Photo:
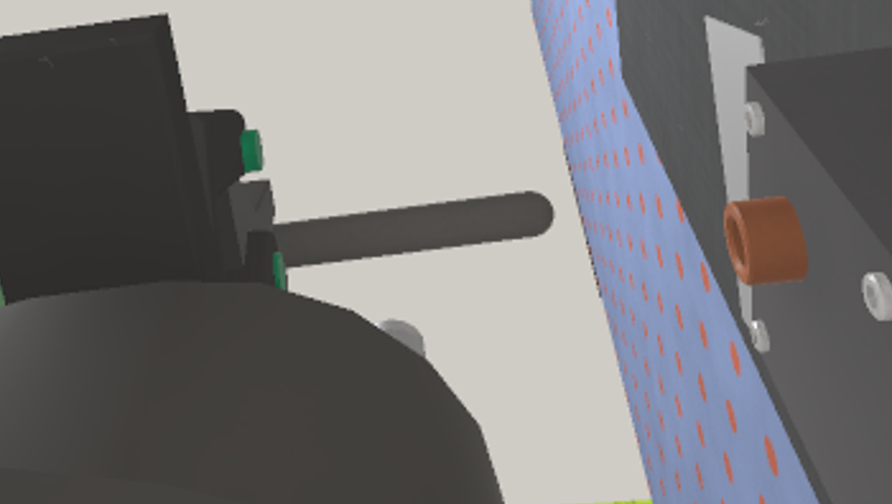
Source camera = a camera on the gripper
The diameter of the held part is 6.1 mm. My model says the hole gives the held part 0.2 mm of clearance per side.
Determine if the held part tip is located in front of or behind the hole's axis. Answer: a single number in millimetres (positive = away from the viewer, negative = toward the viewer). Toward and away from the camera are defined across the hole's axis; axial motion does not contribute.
-3.6
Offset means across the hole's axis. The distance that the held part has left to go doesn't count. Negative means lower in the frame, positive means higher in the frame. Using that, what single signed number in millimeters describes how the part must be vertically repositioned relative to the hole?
-6.8 mm
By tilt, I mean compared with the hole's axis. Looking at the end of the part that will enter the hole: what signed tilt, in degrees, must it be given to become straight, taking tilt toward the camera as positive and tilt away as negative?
5°
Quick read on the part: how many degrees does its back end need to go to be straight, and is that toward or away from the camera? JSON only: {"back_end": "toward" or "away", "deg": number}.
{"back_end": "away", "deg": 5}
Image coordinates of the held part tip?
(553, 211)
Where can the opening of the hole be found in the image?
(735, 243)
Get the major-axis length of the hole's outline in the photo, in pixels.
51
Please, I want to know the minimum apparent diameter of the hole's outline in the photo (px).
12
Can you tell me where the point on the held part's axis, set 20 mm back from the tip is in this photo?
(405, 230)
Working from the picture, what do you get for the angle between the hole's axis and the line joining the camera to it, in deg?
77
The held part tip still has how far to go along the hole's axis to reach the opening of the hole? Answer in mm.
23.0 mm
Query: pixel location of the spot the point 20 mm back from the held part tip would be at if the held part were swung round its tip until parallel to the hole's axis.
(405, 227)
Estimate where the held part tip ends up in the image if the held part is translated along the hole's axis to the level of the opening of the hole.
(731, 190)
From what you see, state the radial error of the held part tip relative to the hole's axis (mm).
7.7
